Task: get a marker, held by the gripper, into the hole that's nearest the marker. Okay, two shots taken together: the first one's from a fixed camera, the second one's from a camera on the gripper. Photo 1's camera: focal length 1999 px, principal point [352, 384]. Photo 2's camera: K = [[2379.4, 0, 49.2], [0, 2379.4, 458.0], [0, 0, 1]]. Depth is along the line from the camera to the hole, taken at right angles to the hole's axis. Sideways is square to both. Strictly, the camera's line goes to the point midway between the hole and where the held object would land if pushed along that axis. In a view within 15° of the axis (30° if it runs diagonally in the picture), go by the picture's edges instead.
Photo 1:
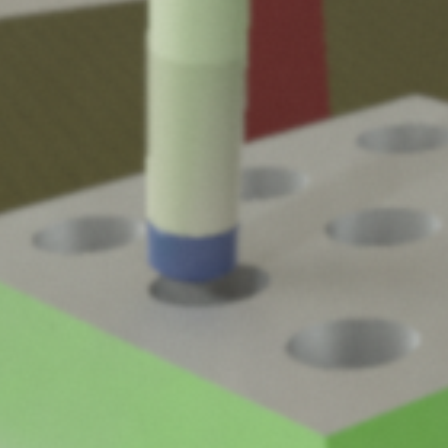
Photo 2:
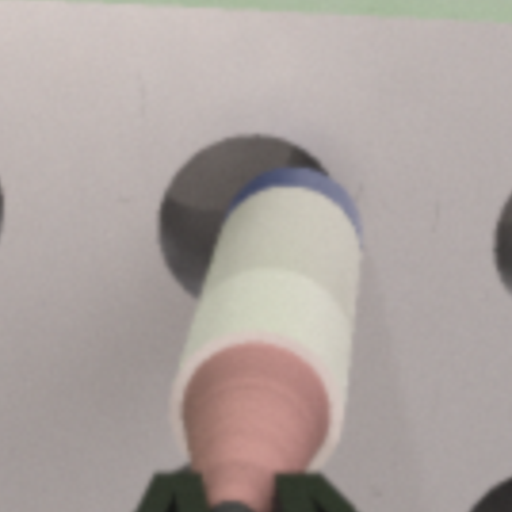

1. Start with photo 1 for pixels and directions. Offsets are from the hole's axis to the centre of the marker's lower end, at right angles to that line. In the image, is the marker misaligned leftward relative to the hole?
Yes
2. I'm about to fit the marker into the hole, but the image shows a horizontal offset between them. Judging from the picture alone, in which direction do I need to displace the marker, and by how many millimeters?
Right, 2 mm.
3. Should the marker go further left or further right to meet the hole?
right
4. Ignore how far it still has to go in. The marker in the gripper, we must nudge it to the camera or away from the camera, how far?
To the camera, 3 mm.
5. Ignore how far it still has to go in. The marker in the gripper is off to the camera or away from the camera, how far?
Away from the camera, 3 mm.
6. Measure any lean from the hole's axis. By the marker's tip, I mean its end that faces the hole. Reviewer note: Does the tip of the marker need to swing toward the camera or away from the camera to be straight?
The tip needs to swing 8° toward the camera.
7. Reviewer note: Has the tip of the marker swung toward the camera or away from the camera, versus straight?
The tip has swung 8° away from the camera.
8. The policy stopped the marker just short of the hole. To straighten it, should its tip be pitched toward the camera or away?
Its tip should be pitched toward the camera.
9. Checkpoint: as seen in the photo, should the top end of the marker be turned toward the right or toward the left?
left
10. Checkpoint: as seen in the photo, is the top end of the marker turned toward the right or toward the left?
right
